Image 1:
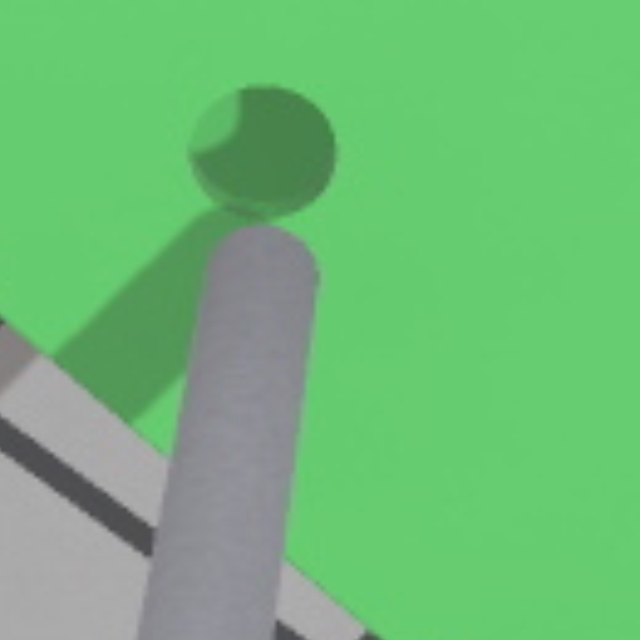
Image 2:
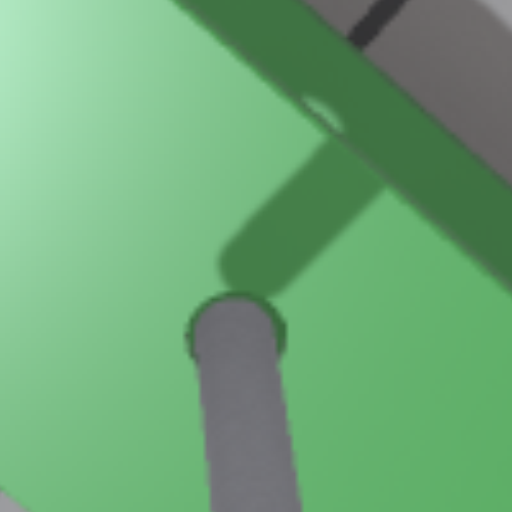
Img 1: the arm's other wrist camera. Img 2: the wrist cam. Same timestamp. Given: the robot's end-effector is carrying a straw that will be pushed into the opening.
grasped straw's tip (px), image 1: (262, 275)
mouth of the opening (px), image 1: (263, 153)
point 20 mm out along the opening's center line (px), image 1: (263, 283)
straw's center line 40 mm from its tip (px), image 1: (213, 584)
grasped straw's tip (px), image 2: (234, 334)
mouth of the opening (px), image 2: (236, 337)
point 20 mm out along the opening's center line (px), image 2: (233, 433)
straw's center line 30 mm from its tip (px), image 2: (253, 488)
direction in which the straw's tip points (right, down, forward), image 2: [-0.11, -0.41, 0.90]
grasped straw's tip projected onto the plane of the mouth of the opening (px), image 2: (235, 293)
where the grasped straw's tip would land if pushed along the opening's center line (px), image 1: (262, 216)
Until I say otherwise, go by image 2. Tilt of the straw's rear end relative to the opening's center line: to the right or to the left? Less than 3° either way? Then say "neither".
right
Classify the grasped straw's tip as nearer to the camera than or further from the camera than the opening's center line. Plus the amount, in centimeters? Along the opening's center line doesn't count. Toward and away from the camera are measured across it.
nearer, 0.49 cm
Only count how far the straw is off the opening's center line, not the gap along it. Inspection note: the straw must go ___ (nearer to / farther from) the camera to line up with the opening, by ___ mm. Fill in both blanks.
Farther from, 4.9 mm
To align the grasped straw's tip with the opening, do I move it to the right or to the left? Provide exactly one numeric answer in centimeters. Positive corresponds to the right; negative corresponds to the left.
0.02
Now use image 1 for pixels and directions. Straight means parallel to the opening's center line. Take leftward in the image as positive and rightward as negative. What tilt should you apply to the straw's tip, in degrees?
4°
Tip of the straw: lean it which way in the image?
Left
